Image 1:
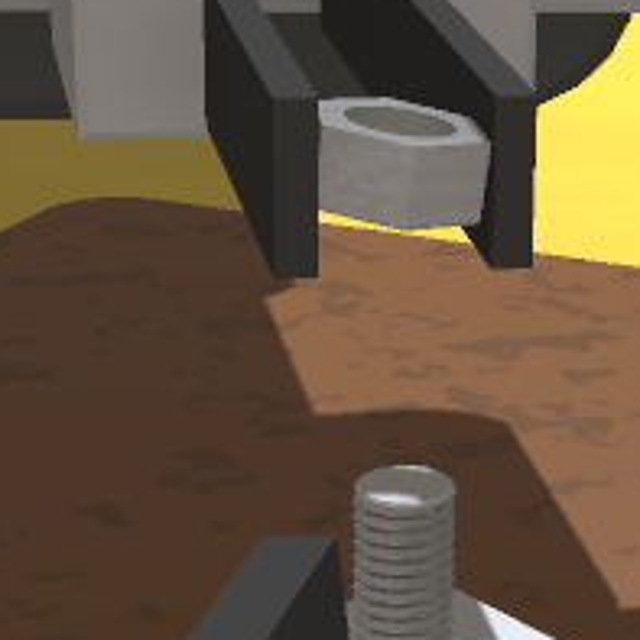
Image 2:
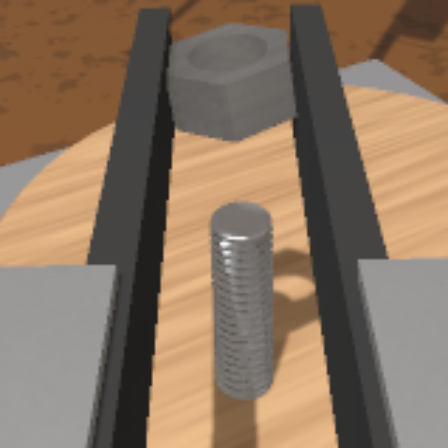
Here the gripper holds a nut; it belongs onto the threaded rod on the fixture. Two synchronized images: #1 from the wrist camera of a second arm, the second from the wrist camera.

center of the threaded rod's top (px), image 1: [404, 483]
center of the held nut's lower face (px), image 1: [389, 204]
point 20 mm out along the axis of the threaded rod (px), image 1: [407, 243]
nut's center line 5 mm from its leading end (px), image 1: [397, 143]
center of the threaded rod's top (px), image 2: [241, 218]
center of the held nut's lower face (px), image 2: [236, 107]
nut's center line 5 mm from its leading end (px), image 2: [230, 66]
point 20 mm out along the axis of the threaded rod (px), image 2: [237, 75]
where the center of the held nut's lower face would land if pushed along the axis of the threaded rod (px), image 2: [240, 263]
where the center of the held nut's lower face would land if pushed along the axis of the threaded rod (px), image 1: [387, 442]

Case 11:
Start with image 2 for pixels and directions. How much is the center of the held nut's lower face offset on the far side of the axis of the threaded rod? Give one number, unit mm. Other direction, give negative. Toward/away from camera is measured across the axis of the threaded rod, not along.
-8.5

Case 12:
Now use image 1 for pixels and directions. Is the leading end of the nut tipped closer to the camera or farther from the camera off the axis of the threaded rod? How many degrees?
closer, 1 degree
